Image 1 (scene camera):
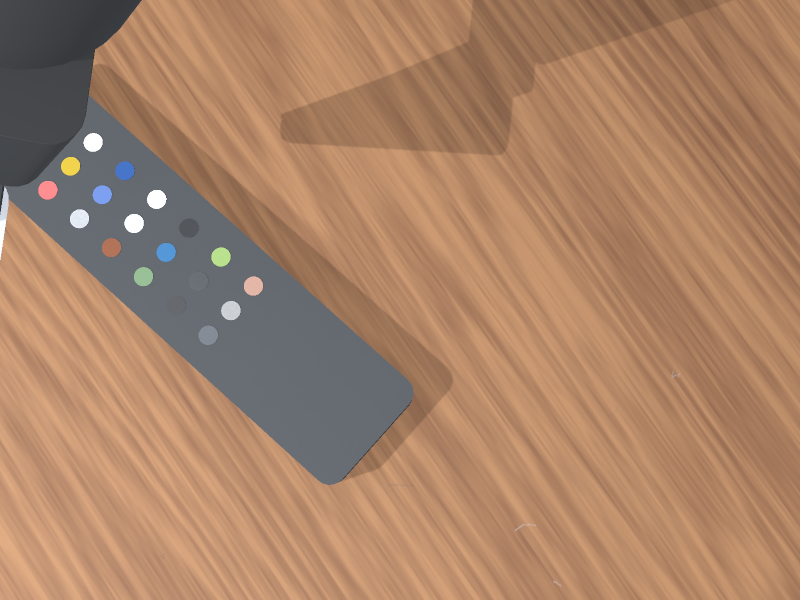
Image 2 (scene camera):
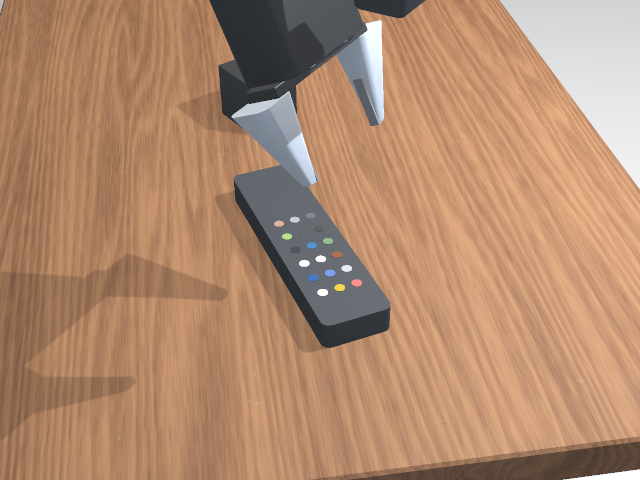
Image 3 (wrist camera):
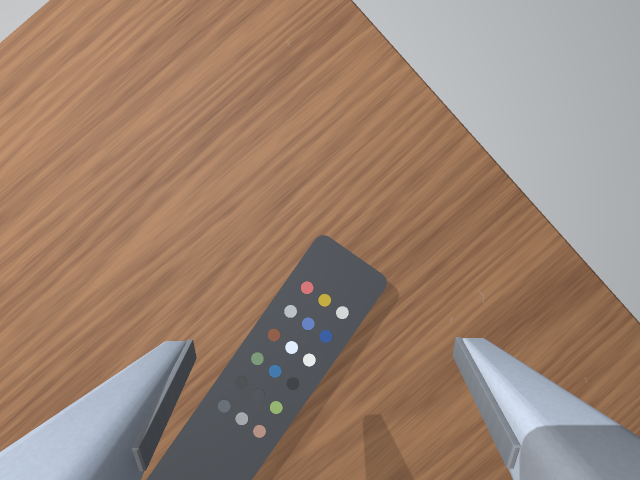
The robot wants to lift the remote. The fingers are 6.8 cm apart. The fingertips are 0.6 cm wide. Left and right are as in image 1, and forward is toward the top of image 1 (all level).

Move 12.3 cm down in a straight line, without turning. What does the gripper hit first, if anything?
The remote
